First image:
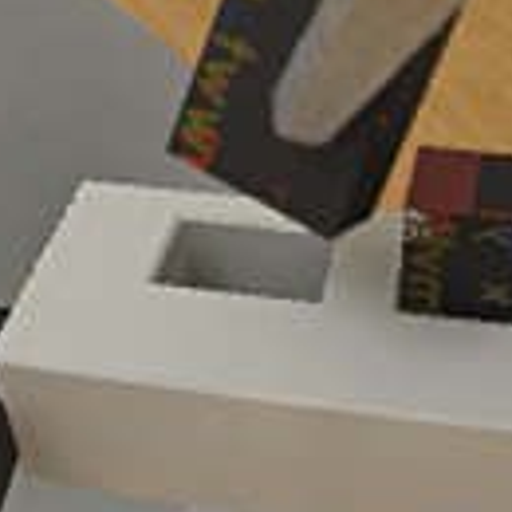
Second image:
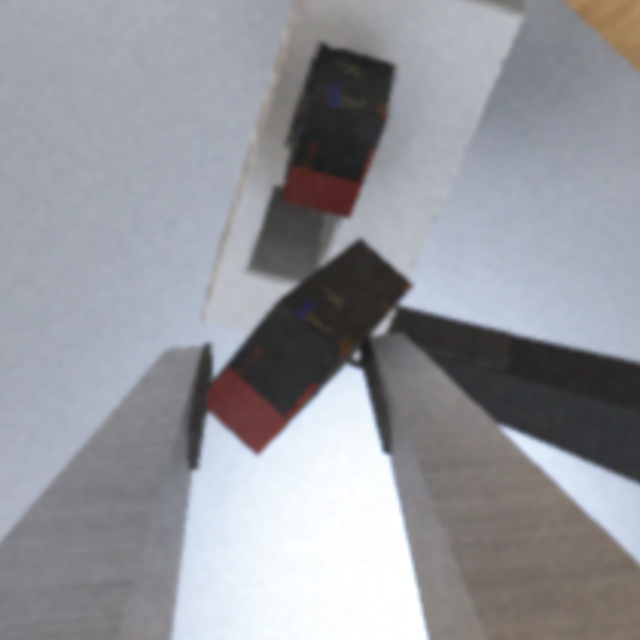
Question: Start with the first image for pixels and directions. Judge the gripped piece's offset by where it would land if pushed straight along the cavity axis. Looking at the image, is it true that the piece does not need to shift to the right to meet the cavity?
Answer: Yes

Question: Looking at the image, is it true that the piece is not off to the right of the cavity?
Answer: No

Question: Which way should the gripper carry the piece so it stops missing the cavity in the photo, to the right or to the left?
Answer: It should carry it to the left.

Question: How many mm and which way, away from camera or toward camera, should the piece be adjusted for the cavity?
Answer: 10.7 mm away from the camera.

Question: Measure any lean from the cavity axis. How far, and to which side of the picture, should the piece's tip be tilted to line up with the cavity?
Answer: 24.8° to the right

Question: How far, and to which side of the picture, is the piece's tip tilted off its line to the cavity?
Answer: 24.8° to the left

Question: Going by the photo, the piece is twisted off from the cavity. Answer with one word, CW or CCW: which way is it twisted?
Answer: CW

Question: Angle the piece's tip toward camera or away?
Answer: away
